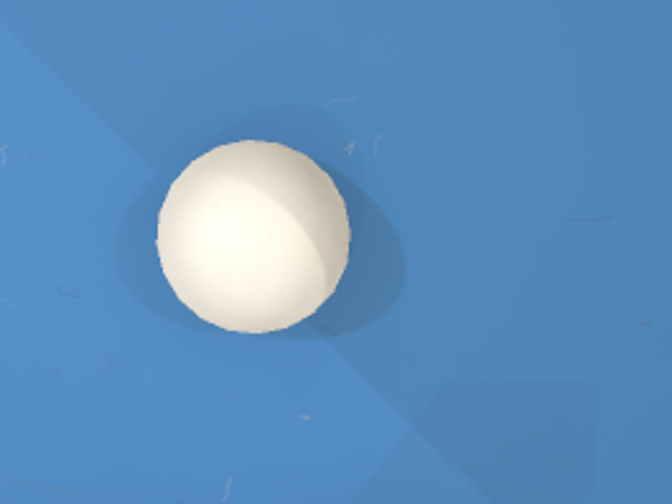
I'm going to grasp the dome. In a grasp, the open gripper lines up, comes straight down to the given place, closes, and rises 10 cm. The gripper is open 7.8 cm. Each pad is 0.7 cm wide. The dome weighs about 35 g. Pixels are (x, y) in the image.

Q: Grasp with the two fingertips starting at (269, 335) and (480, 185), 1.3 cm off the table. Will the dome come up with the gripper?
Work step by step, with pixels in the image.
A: Way in: a finger hits the dome at (260, 328).
Answer: No.
